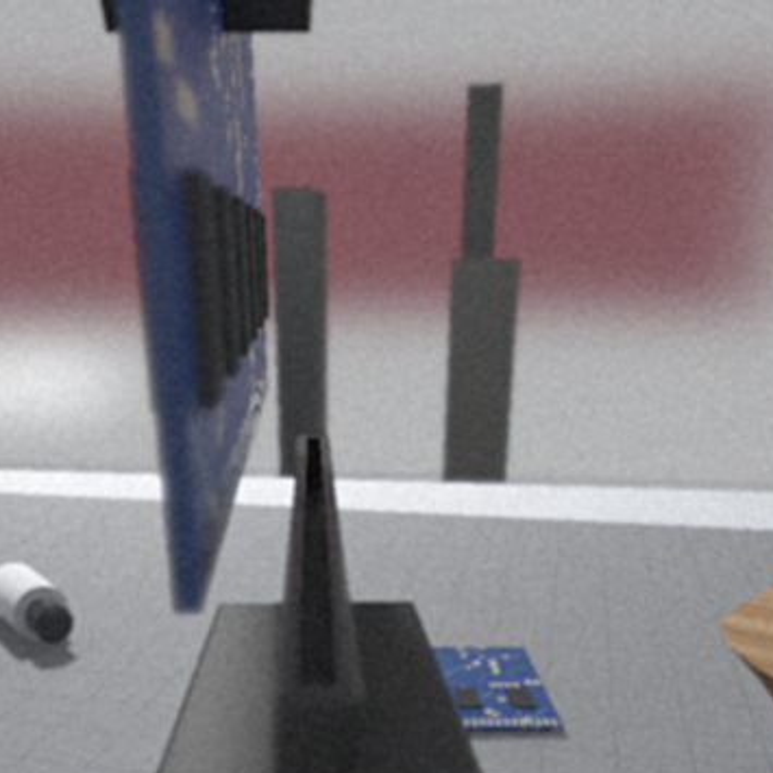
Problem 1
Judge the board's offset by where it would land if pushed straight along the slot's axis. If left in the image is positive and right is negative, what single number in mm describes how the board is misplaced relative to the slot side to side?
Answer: +6.8 mm
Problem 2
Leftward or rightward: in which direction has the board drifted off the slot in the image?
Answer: Leftward
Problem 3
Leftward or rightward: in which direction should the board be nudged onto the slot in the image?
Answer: Rightward
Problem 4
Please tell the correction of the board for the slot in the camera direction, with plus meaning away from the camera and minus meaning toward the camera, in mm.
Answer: -5.2 mm
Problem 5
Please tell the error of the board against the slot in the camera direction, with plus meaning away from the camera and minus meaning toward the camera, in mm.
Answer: +5.2 mm
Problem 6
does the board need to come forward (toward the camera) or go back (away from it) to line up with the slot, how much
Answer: forward, 5.2 mm
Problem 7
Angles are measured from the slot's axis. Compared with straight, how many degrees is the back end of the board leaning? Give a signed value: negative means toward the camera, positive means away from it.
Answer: -2°
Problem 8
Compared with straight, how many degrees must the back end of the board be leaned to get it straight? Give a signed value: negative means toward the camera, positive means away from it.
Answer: +2°
